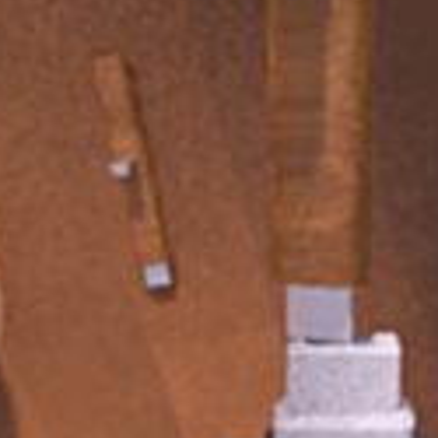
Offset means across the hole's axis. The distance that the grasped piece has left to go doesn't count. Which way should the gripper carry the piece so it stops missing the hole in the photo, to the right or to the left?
It should carry it to the right.
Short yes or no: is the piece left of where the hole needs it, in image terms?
Yes
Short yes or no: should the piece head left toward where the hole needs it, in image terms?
No
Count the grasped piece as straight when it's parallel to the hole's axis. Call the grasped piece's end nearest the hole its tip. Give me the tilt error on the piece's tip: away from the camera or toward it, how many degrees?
Toward the camera, 4°
